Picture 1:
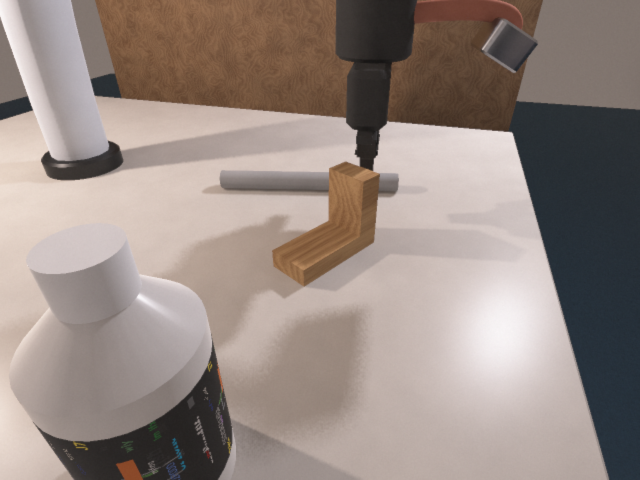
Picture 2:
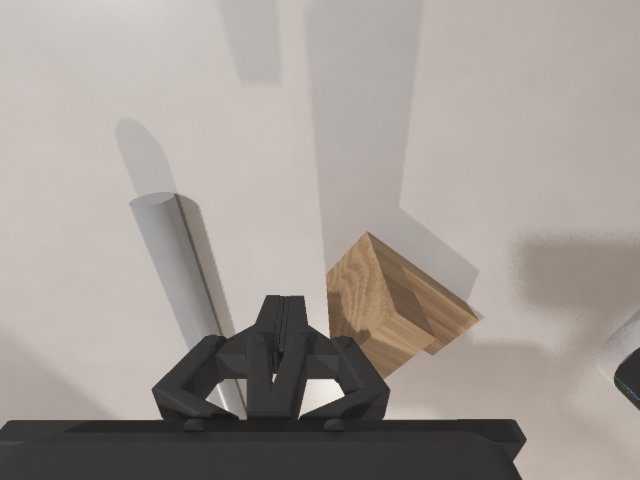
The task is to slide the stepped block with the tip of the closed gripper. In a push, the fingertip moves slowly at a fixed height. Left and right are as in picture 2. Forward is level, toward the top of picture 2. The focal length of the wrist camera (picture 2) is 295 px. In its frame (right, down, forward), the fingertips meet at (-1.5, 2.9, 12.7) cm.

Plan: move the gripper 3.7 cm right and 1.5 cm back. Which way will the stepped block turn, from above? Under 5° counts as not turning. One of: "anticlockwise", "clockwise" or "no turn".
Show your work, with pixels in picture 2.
The push goes from (285, 306) to (368, 330).
In picture 2, it goes mostly right.
The center of mass is at (390, 302). Projected to the push's height, it's at (404, 340).
The push's line passes through the center of mass.
Pushing right, through the center of mass, slides it with almost no turn.
Answer: no turn
